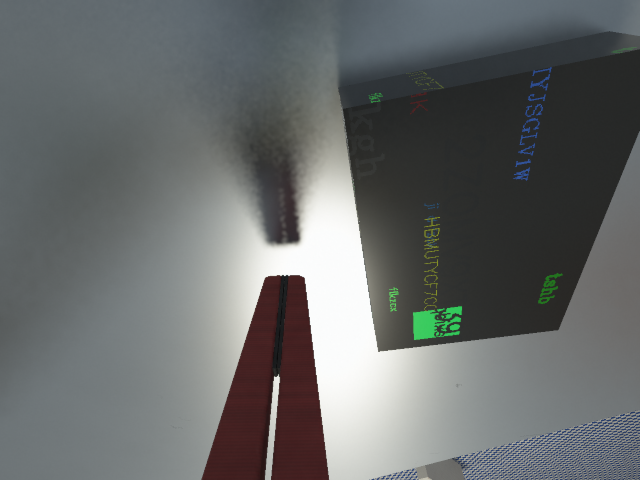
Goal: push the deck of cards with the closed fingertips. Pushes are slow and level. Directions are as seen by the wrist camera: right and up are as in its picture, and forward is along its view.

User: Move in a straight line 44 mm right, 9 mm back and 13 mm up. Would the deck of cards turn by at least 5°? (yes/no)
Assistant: no

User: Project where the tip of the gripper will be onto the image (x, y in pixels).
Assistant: (437, 238)

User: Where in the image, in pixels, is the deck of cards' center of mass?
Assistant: (466, 229)
